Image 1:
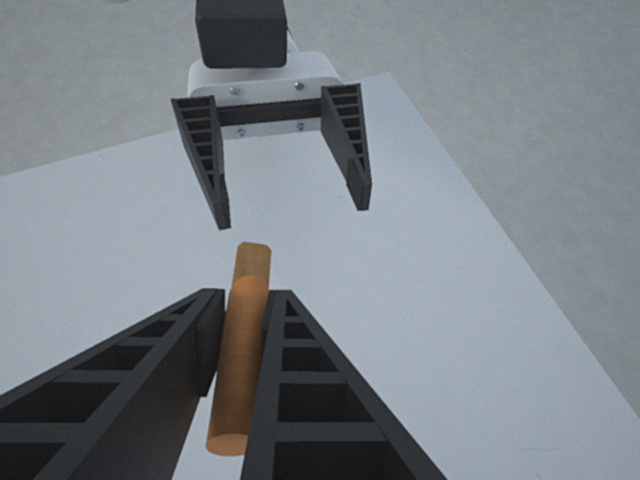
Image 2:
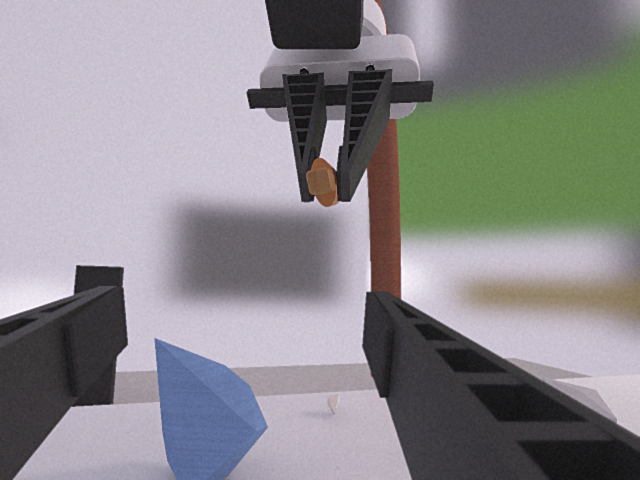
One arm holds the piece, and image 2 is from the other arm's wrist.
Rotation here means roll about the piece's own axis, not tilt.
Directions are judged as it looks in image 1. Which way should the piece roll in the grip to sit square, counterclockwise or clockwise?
Counterclockwise
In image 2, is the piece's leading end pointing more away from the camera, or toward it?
Toward
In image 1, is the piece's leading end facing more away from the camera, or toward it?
Away
